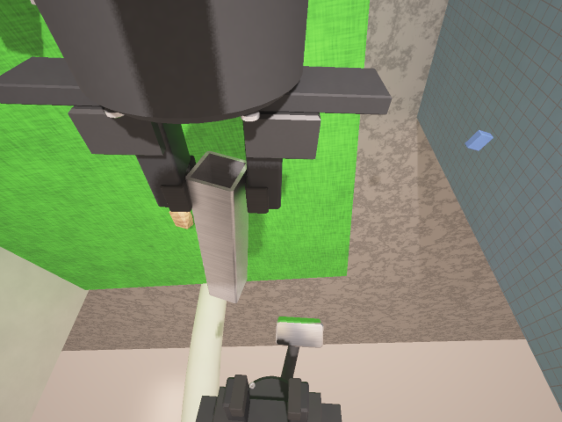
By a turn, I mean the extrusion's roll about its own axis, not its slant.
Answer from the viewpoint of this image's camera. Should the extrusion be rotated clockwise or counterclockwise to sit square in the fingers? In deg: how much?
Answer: Counterclockwise, 16 deg
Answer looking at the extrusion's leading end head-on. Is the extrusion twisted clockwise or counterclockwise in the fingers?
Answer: Counterclockwise
